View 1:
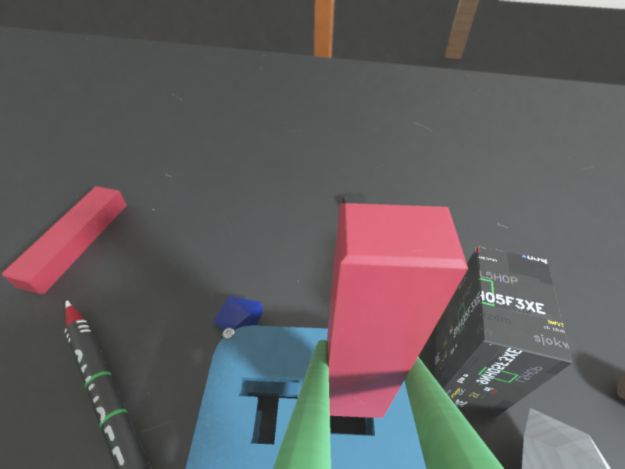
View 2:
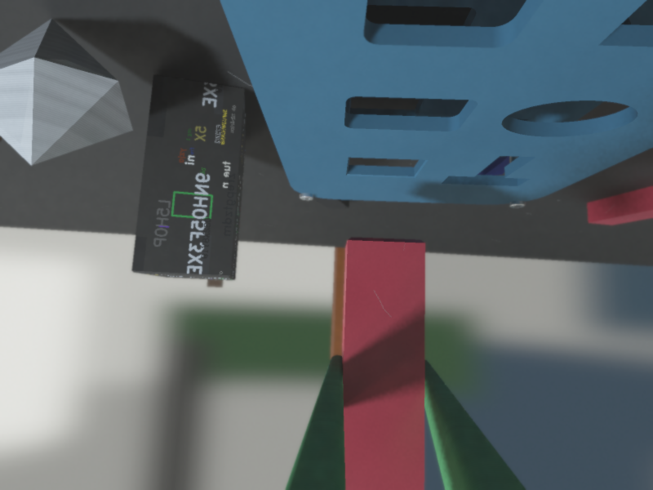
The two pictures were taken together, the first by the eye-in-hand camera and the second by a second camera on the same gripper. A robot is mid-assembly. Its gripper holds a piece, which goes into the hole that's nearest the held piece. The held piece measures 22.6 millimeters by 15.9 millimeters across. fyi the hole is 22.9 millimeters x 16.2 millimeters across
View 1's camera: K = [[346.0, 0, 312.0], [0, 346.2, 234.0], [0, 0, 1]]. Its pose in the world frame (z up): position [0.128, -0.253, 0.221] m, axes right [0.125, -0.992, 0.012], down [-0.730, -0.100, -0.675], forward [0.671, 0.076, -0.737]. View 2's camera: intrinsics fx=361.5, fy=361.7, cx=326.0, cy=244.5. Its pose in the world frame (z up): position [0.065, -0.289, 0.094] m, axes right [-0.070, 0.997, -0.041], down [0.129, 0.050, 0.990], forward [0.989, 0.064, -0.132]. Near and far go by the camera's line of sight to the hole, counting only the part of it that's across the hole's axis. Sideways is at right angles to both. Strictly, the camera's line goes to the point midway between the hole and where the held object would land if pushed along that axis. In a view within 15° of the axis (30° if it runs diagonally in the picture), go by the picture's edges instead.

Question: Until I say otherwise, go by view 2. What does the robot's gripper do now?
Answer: It's lined up and straight, so push it straight in.

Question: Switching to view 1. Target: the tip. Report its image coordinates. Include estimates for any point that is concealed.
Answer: (351, 395)

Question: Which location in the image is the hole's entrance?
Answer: (346, 413)

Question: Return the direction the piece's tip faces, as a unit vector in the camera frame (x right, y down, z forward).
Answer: [-0.01, 0.68, 0.74]

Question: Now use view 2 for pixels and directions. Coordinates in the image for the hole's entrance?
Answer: (384, 168)

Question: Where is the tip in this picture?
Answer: (382, 241)

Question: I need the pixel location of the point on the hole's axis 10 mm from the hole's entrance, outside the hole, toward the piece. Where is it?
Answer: (383, 198)

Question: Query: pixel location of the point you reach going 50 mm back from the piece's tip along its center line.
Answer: (379, 409)

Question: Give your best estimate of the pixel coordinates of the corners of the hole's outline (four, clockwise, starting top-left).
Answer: (349, 157), (426, 160), (414, 177), (347, 175)

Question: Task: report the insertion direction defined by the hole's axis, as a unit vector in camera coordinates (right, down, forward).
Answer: [0.04, -0.99, 0.13]

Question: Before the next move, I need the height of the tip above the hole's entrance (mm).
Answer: 23.8 mm

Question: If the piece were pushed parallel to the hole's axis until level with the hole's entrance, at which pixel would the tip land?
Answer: (384, 168)

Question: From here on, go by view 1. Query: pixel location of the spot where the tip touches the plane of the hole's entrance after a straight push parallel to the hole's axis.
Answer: (346, 413)
